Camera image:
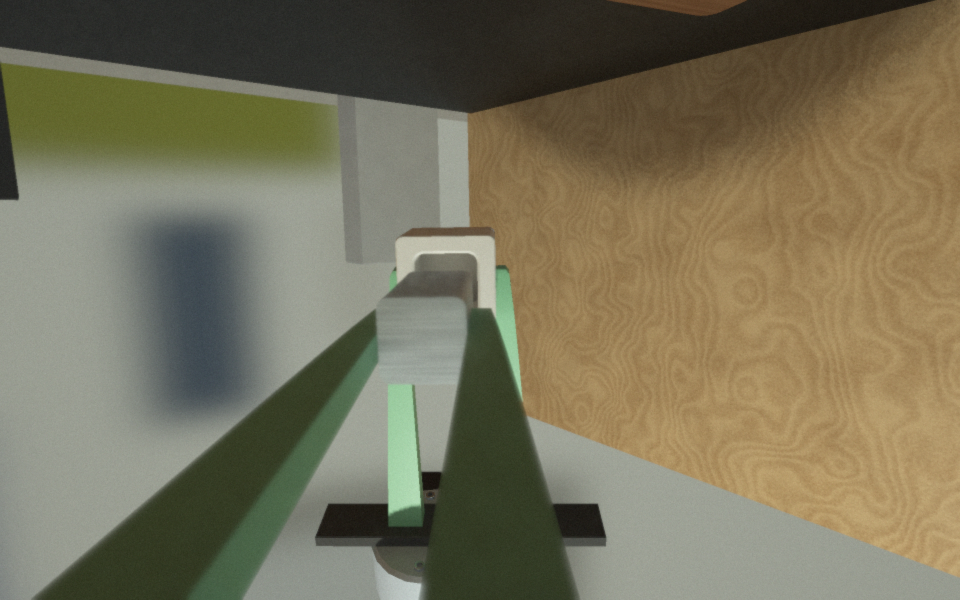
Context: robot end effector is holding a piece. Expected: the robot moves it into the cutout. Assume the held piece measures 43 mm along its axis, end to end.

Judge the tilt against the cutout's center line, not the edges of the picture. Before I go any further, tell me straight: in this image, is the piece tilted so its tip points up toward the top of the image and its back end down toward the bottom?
No
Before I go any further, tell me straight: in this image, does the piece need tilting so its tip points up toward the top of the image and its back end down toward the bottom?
Yes
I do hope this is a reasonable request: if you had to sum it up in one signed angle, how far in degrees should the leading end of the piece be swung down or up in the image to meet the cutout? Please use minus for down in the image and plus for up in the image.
+2°
